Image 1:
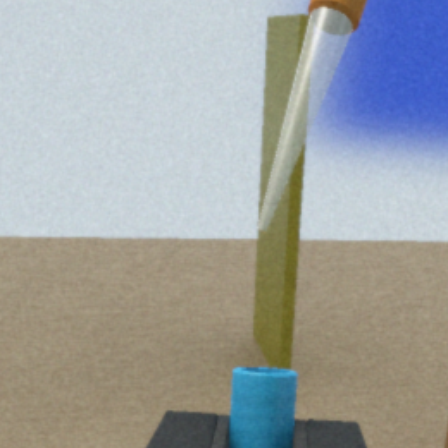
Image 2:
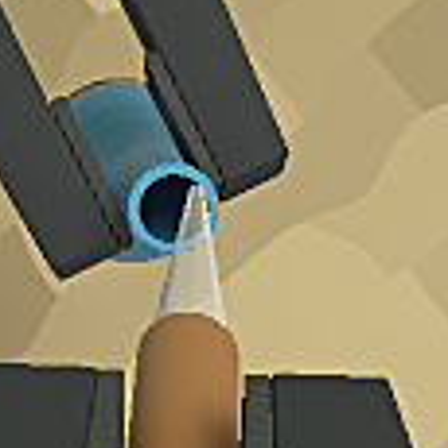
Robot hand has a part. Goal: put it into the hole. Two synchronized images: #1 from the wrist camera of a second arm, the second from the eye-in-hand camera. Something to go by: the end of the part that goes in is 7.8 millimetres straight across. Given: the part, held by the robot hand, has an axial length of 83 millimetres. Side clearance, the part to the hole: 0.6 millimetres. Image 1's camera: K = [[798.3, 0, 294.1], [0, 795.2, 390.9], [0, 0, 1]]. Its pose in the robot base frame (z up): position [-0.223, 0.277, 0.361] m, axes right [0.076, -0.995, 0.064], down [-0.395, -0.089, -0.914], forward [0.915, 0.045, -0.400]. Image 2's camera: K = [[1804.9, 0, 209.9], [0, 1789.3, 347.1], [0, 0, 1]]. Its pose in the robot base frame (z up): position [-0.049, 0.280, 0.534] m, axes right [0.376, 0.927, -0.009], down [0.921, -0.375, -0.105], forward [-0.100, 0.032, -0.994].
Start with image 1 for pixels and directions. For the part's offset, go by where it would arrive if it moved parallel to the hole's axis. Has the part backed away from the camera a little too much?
No

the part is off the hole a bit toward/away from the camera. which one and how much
toward, 3 mm

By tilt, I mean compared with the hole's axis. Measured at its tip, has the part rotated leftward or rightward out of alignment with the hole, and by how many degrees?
Leftward, 15°

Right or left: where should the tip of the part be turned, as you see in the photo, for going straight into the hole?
right

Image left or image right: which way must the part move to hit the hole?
Image right

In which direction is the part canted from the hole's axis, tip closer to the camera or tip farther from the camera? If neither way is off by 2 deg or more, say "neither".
closer

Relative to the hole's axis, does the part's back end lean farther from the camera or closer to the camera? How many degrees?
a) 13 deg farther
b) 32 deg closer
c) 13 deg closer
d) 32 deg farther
a
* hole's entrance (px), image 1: [265, 370]
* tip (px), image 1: [261, 231]
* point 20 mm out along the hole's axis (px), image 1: [272, 258]
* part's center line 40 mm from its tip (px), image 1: [330, 24]
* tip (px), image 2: [197, 191]
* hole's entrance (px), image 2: [173, 209]
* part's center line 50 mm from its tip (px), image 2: [185, 401]
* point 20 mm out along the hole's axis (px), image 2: [190, 222]
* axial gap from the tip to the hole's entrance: 24 mm
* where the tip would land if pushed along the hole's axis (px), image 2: [176, 177]
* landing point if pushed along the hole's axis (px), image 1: [253, 371]
